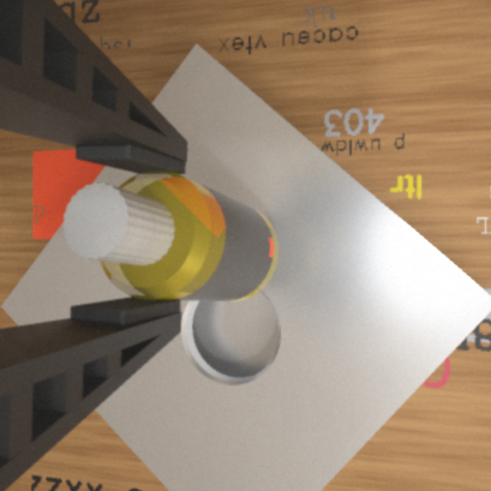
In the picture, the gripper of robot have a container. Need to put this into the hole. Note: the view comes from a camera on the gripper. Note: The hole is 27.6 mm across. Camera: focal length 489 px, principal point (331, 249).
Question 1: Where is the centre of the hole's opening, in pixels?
(229, 331)

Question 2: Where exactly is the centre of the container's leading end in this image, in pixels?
(237, 253)

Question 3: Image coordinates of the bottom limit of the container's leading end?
(243, 292)

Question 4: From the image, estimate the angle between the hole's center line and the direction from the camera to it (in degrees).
26°

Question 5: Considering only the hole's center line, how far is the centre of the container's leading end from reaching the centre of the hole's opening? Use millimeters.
13 mm

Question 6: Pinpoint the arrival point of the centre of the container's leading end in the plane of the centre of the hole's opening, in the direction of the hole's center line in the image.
(257, 253)

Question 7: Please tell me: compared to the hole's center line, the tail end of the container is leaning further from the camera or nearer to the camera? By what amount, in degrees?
Further, 1°

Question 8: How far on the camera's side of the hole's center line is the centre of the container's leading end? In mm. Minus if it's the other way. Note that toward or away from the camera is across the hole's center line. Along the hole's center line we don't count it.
12

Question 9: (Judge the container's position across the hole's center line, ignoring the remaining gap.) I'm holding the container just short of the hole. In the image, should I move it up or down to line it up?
down

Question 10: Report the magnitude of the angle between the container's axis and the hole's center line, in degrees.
7°
